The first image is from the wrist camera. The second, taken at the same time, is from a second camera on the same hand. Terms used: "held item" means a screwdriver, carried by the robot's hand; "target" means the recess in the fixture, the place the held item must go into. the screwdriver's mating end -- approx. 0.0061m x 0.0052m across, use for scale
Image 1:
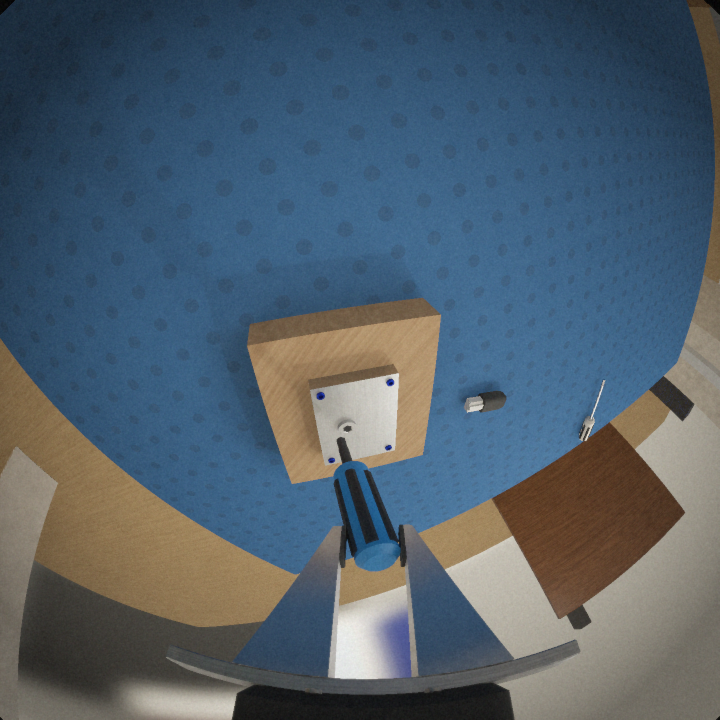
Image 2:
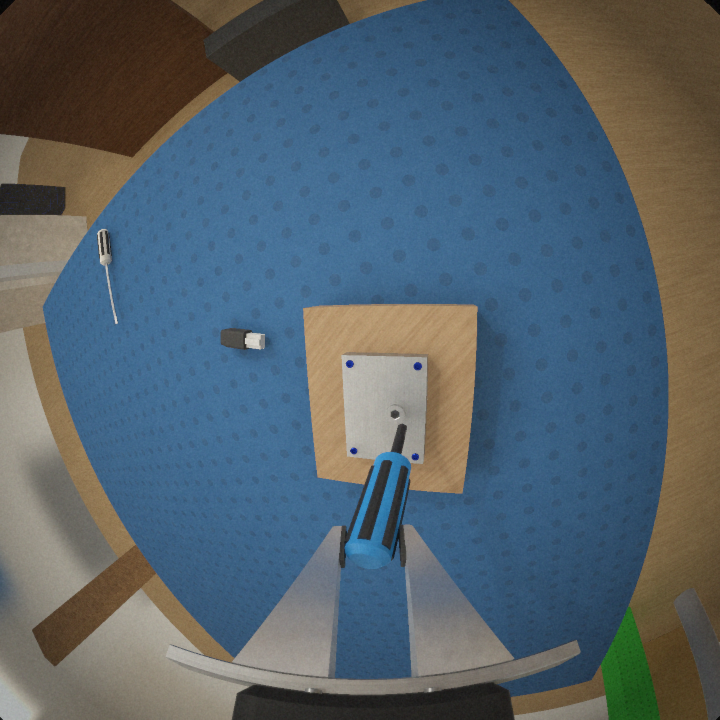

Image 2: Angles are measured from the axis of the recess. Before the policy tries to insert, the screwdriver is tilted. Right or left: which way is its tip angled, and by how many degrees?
Left, 5 degrees
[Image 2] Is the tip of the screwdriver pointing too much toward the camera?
Yes
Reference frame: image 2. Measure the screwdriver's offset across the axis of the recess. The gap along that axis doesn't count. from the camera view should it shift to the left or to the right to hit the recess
to the left
